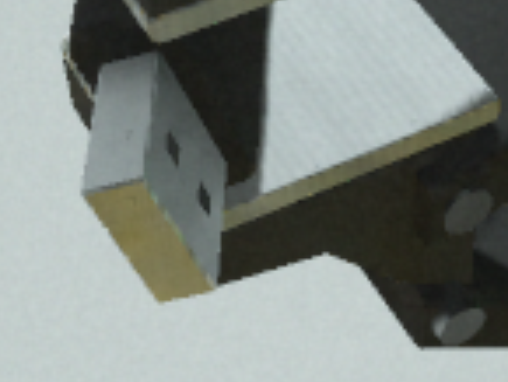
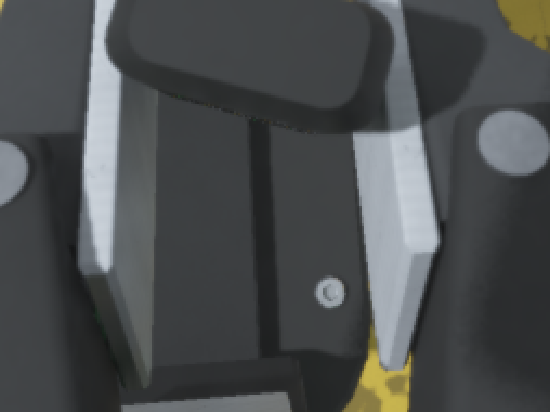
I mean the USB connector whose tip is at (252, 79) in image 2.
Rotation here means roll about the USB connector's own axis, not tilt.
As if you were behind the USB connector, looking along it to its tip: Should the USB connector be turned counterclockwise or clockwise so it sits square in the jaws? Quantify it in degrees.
Counterclockwise, 18.2 degrees
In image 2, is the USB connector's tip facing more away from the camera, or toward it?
Away
